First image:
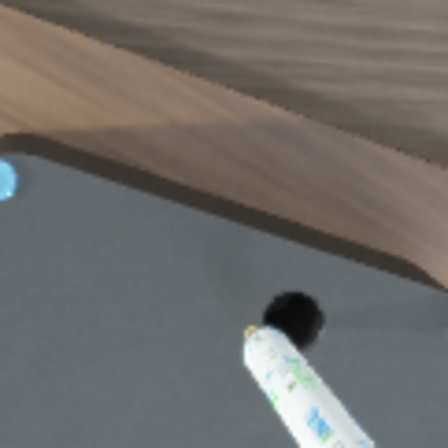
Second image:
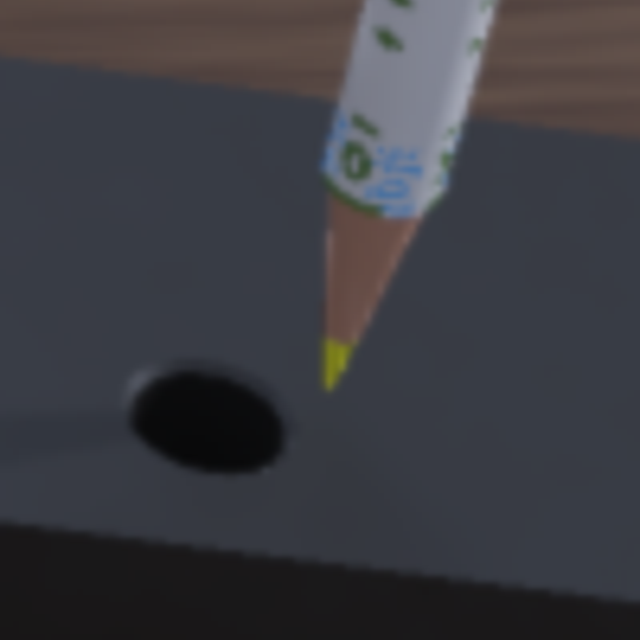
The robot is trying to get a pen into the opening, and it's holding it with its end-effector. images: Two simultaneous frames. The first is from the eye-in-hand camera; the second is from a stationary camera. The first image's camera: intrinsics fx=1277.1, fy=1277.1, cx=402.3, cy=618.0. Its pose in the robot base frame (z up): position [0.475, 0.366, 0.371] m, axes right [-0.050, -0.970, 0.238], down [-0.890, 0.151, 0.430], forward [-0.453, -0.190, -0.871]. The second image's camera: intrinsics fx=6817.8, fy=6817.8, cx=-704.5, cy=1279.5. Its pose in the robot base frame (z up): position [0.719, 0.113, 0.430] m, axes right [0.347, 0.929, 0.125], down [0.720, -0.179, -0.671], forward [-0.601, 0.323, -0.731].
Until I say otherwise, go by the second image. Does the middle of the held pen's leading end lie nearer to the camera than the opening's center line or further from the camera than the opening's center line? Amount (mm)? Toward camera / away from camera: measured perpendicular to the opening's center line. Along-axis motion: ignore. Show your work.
The second image: leading end at [327, 382], opening at [209, 416]
The first image: leading end at [249, 327], opening at [294, 322]
Let g be the gap along the axis, d the offset away from the second image's camera, and s the offset to the right in the second image
s ≈ 7.0 mm
In the second image it looks 4.3 mm out along the axis: 0.79 g + 0.62 d - 0.01 s = 4.3
In the first image it looks -7.3 mm across the axis (right is positive): -0.92 d - 0.39 s = -7.3
Solving: g = 1.6 mm, d = 5.0 mm
Answer: further, 5.0 mm
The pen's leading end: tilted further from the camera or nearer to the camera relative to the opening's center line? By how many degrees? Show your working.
If it were straight, the pen would be seen about 52° from end-on
It's seen about 51° from end-on
Its rear end leans 52 - 51 = 1° nearer to the camera, so its leading end points further from the camera
Answer: further, 1°
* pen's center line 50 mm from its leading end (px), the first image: [305, 404]
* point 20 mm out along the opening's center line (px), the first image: [313, 348]
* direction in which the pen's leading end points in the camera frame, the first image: [-0.27, -0.42, 0.86]
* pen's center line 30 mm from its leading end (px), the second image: [421, 33]
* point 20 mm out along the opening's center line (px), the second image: [277, 186]
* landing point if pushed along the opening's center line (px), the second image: [321, 401]
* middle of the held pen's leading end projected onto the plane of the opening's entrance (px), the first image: [248, 325]
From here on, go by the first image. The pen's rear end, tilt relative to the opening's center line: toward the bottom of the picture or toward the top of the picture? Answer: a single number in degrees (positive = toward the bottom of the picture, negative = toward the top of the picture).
0
